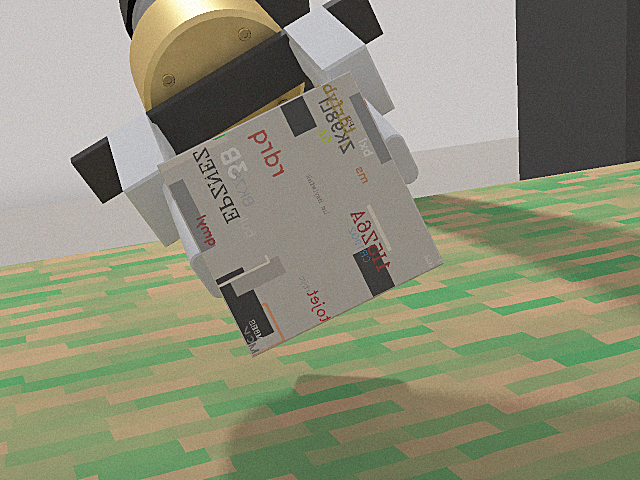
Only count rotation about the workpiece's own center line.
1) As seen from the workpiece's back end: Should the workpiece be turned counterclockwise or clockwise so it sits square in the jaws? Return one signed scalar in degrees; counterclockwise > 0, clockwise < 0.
-5.1
